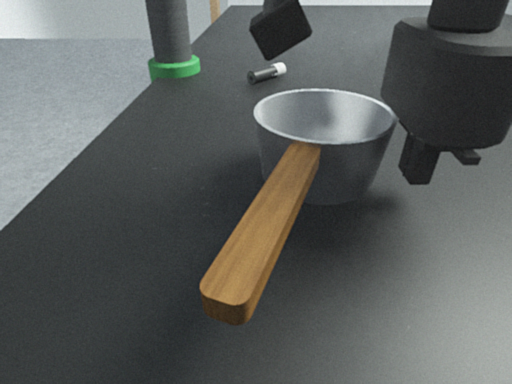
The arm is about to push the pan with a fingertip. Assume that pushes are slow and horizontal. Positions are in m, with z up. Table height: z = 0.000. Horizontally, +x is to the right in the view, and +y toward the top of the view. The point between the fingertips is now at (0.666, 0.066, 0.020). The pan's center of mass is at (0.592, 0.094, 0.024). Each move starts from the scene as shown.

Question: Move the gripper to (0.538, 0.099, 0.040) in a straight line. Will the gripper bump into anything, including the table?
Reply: Yes.

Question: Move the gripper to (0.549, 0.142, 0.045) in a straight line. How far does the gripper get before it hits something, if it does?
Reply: About 0.003 m

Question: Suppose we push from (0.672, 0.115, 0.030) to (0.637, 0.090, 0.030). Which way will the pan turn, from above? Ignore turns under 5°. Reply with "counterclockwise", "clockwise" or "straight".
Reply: clockwise

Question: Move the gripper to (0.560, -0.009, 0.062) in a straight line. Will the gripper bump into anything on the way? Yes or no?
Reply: Yes
